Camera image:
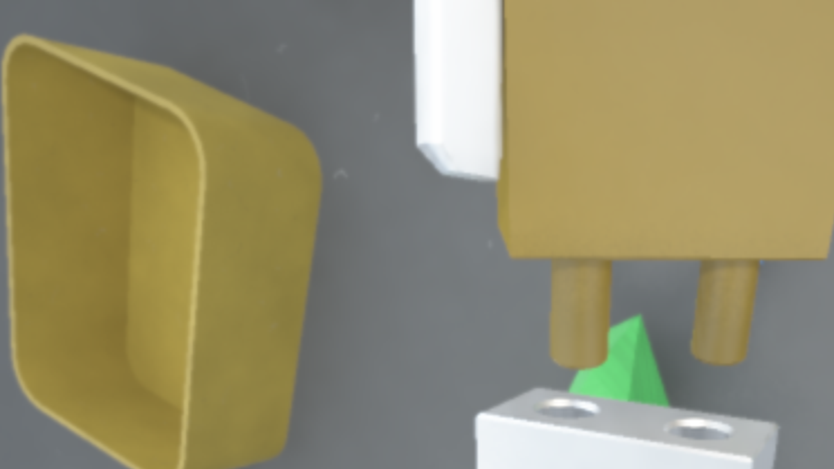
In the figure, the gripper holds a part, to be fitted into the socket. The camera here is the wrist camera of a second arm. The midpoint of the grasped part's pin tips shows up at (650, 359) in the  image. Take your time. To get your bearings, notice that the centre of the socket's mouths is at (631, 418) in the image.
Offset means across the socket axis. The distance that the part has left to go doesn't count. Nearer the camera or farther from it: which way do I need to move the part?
Nearer the camera.
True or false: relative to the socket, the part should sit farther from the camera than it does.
False
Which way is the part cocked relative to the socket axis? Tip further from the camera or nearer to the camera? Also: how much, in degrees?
9° further
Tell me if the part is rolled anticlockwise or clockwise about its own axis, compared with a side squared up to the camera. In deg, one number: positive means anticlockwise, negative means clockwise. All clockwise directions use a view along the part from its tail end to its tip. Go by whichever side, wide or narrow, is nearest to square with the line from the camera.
16
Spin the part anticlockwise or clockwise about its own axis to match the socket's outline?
clockwise
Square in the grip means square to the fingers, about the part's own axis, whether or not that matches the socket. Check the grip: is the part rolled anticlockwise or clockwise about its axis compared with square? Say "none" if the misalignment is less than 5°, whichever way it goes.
clockwise
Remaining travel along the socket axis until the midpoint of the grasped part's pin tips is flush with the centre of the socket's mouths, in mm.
7.2 mm
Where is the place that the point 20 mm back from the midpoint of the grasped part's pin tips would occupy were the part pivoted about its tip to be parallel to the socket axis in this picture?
(662, 182)
